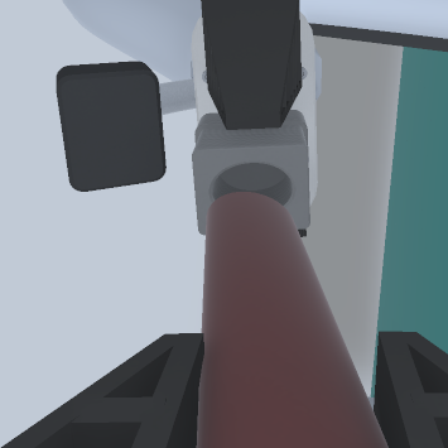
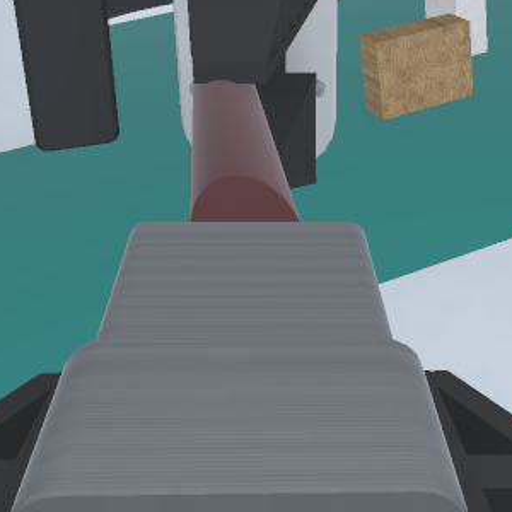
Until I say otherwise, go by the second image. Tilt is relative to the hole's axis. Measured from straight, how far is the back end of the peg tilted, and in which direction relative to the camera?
5°, away from the camera
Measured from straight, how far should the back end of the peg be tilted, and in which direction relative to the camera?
5°, toward the camera
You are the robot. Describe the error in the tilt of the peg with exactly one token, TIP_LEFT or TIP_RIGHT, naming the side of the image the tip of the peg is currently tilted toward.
TIP_RIGHT
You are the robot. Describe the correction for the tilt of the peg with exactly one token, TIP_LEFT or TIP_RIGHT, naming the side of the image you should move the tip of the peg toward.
TIP_LEFT
